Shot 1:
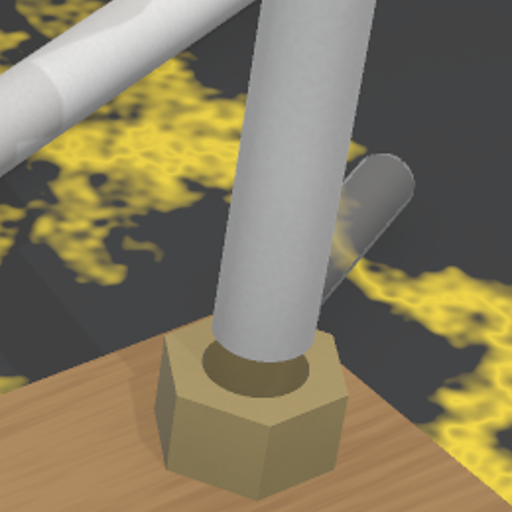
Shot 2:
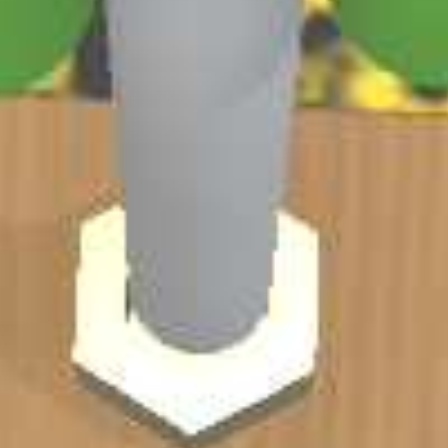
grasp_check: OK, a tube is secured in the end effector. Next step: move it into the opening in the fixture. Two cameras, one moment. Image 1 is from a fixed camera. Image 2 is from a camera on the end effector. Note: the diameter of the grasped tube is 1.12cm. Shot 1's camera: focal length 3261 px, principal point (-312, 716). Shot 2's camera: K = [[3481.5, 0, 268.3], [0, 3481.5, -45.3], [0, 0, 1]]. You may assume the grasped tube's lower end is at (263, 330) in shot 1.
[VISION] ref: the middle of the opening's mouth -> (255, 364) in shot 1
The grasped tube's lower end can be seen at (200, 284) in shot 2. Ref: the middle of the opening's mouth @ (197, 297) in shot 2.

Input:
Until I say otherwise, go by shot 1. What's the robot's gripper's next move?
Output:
It's lined up and straight, so push it straight in.
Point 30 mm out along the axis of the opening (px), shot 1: (293, 135)
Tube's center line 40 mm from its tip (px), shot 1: (316, 13)
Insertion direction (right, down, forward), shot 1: [-0.01, 0.72, 0.69]
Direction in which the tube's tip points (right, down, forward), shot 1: [-0.01, 0.72, 0.70]
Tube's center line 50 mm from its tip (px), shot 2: (202, 123)
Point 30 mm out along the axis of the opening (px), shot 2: (195, 210)
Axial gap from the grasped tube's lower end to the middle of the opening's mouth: 5 mm
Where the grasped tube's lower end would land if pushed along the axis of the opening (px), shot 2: (200, 297)
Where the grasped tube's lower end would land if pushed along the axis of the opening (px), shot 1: (257, 366)
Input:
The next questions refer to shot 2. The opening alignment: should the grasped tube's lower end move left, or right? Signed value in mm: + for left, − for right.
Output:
0
